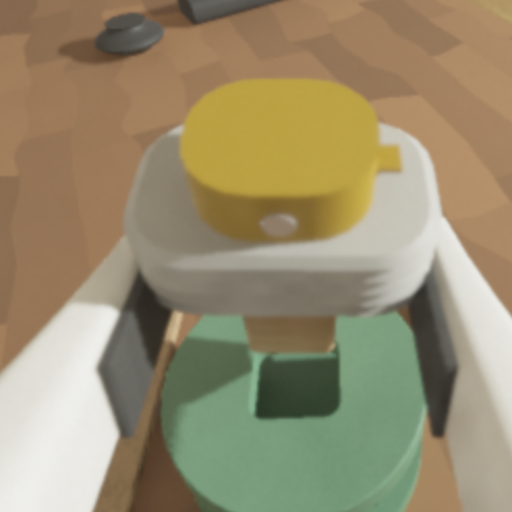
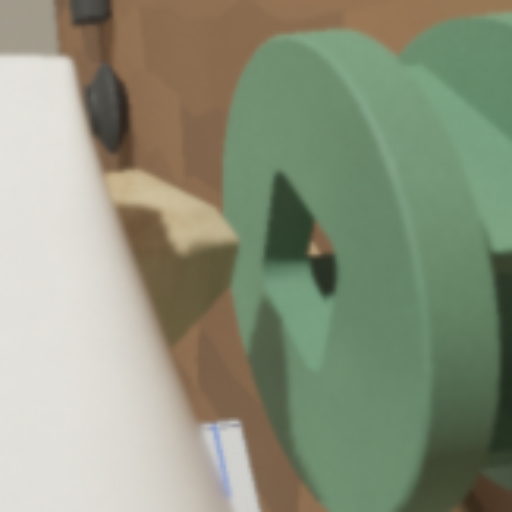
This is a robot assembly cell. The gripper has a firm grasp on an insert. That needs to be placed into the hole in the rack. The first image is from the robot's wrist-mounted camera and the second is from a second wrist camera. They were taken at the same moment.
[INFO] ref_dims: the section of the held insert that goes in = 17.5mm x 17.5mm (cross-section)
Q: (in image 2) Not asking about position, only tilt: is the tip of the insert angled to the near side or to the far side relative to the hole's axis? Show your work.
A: If it were straight, the insert would be seen about 74° from end-on
It's seen about 64° from end-on
Its tail end leans 74 - 64 = 10° to the near side, so its tip points to the far side
Answer: Far side
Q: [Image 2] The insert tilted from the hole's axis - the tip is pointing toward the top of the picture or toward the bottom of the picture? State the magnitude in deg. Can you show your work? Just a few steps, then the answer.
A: Tip at [220, 247]
10 mm back along its center line: [149, 258]
If it were straight, that would be at [145, 256]
The difference has a component of 3.0 px toward the bottom of the picture
At about 7.89 px/mm, that's 3.0 / 7.89 = 0.4 mm
Its tail end leans asin(0.4 / 10) = 2° that way, so its tip points toward the top of the picture
Answer: Up, 2 deg
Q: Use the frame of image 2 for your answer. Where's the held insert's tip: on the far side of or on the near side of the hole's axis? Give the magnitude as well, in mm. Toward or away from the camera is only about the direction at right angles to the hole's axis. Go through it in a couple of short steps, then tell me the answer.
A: Image 2: tip at [220, 247], hole at [295, 269]
Image 1: tip at [294, 333], hole at [295, 375]
Let g be the gap along the axis, d the offset away from image 2's camera, and s the offset downward in image 2
s ≈ -3.9 mm
In image 2 it looks 8.8 mm out along the axis: 0.94 g + 0.35 d + 0.01 s = 8.8
In image 1 it looks 8.7 mm out along the axis: 0.52 g + 0.75 d - 0.42 s = 8.7
Solving: g = 7.9 mm, d = 3.9 mm
Answer: Far side, 3.9 mm
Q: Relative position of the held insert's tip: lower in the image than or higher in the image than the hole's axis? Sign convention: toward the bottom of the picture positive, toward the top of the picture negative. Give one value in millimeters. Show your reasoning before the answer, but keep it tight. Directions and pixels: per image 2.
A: Tip at [220, 247], hole at [295, 269]
Gap along the axis ≈ 7.9 mm
Pushed straight in, it lands at [279, 240]
Its miss has a component of 30.8 px toward the top of the picture
Scale that way ≈ 7.91 px/mm
Offset = 30.8 / 7.91 = 3.9 mm
Answer: -3.9
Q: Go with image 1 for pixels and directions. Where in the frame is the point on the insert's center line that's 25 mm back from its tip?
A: [290, 273]
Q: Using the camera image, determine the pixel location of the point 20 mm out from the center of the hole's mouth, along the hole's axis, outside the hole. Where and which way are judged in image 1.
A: [285, 321]
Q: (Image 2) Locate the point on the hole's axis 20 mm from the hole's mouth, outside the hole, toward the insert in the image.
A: [138, 288]
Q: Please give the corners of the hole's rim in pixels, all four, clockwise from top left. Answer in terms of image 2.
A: [275, 159], [342, 257], [317, 385], [260, 277]
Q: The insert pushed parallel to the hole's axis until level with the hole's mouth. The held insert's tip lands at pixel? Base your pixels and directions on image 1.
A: [297, 353]
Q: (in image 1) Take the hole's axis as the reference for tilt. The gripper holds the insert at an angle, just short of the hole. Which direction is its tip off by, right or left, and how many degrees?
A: Left, 3 degrees
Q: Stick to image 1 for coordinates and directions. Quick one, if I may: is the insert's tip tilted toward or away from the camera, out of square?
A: Away
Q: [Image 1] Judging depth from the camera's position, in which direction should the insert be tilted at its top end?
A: Away from the camera's position
